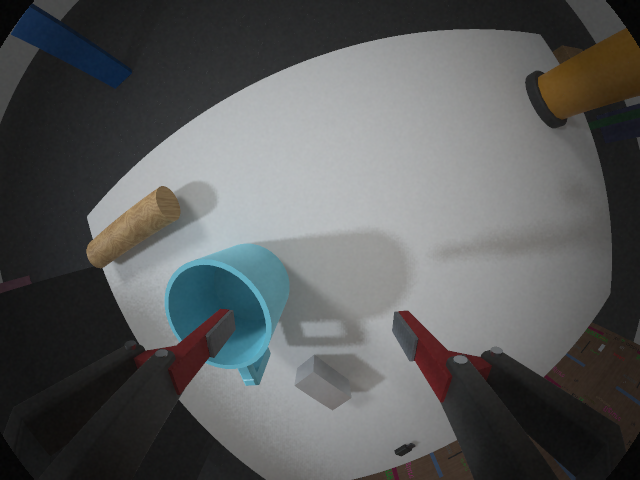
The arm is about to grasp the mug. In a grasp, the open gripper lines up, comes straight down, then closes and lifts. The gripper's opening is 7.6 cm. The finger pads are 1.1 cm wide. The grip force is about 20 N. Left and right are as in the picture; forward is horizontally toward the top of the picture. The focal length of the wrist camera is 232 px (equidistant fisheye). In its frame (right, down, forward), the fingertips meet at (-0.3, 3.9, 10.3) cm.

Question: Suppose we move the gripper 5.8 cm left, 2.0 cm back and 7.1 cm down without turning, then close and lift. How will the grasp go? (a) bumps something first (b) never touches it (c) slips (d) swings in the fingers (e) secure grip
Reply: a

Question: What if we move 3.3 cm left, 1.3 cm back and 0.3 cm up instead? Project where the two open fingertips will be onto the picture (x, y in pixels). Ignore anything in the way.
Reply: (180, 336) and (322, 350)

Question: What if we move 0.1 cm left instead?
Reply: (232, 319) and (390, 321)

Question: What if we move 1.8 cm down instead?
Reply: (246, 306) and (383, 307)

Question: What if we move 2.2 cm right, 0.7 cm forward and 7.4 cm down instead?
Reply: (296, 271) and (393, 270)

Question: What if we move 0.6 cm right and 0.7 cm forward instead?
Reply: (245, 307) and (406, 306)

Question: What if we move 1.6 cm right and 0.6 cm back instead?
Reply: (267, 332) and (421, 329)

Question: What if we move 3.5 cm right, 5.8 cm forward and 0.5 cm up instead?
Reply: (304, 194) and (470, 200)

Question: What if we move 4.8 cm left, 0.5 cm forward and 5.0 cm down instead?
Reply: (198, 279) and (300, 283)
